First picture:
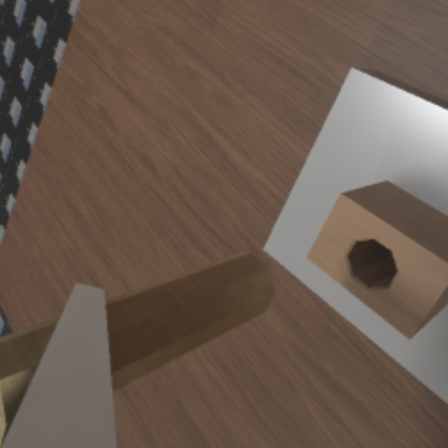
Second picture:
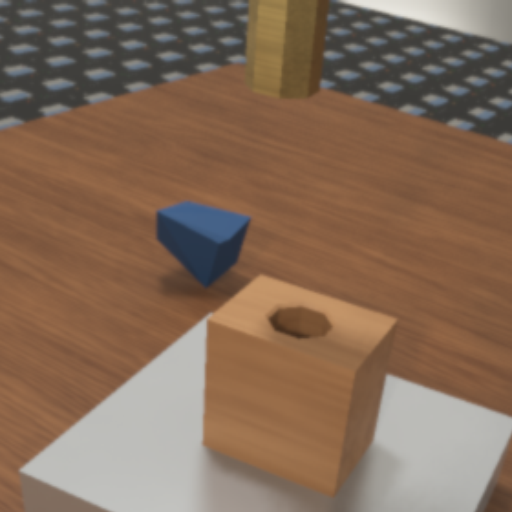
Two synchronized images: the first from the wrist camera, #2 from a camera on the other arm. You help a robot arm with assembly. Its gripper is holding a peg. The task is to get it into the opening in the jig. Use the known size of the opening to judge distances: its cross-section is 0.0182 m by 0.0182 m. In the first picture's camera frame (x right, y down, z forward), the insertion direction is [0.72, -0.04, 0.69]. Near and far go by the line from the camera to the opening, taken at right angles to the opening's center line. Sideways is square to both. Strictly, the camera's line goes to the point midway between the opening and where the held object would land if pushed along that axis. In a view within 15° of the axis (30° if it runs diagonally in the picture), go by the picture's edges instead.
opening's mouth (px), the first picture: (370, 263)
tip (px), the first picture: (249, 282)
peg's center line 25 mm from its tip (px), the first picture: (195, 305)
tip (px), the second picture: (282, 87)
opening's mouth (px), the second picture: (300, 319)
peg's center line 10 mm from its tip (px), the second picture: (285, 45)
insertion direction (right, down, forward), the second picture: [-0.10, 0.78, 0.62]
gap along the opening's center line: 64.4 mm
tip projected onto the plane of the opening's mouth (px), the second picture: (263, 306)
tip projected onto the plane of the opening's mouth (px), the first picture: (343, 242)
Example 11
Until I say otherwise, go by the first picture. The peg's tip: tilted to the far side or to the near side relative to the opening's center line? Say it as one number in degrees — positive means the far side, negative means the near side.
0
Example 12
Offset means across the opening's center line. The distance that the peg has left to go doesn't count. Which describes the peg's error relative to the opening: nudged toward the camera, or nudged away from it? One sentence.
It's nudged away from the camera.
